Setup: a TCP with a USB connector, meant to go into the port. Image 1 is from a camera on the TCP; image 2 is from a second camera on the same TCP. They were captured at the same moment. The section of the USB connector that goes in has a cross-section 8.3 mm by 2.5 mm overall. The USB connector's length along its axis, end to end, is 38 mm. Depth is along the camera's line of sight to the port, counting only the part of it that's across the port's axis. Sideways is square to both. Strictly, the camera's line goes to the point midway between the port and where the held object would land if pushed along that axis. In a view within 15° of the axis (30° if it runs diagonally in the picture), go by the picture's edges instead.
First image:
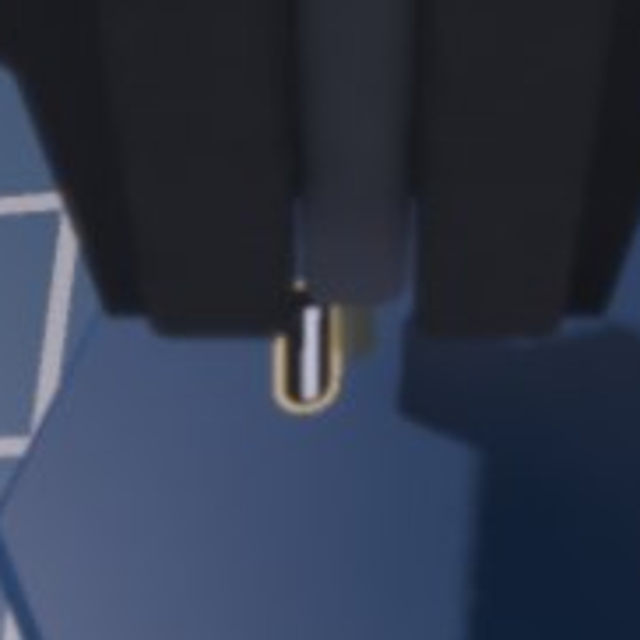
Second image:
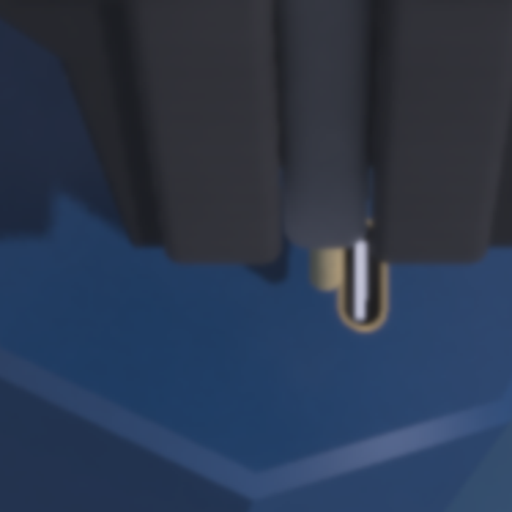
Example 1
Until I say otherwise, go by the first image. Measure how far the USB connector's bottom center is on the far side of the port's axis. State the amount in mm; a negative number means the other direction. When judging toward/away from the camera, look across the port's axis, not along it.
-1
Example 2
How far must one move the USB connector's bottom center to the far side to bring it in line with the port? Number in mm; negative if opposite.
1
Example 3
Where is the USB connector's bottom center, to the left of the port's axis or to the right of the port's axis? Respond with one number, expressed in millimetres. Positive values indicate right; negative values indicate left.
4
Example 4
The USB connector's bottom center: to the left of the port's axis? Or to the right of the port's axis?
right
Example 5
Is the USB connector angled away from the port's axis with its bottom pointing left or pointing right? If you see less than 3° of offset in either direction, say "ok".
left
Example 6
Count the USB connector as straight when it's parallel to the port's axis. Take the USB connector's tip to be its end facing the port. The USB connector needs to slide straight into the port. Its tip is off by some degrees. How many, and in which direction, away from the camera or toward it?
7 degrees, away from the camera.
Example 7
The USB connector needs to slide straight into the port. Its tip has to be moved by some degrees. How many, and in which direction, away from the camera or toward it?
7 degrees, toward the camera.
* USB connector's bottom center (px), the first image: (355, 302)
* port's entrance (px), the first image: (307, 345)
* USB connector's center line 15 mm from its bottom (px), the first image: (355, 129)
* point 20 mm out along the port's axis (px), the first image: (224, 104)
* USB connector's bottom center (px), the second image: (325, 244)
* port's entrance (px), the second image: (362, 274)
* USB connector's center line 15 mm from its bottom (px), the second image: (325, 111)
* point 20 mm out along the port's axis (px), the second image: (428, 121)
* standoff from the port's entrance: 3 mm
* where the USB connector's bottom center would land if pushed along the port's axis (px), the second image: (317, 267)
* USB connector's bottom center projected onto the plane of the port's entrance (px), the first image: (366, 339)
